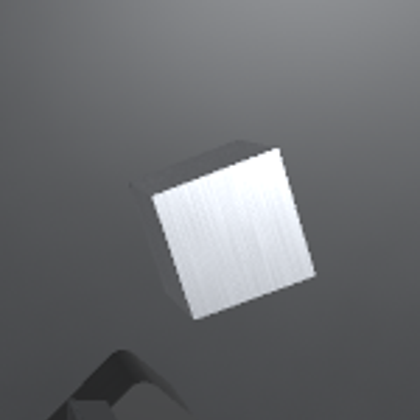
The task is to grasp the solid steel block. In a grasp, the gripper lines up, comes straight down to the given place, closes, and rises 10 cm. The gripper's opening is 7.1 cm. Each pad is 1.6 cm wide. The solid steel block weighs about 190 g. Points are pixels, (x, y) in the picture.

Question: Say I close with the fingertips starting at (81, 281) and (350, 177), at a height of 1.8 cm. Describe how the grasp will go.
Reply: It's held firmly, and lifts cleanly.
